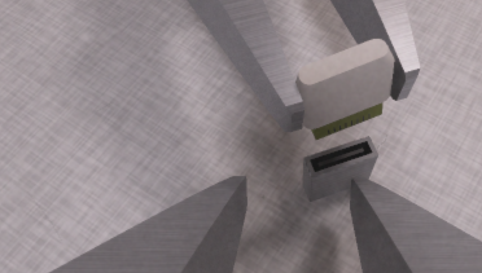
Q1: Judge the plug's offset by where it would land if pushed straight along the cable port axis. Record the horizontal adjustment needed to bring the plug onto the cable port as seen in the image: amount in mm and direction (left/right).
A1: 1 mm right
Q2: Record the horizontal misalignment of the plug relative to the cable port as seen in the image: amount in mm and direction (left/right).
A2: 1 mm left
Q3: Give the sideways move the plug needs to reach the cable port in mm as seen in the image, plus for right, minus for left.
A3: +1 mm
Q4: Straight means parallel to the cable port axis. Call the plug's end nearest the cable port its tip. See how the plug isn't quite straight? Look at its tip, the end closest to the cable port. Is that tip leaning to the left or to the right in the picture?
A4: Right
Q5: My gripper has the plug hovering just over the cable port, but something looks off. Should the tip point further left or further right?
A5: Further left.
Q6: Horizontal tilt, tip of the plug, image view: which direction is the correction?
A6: Left
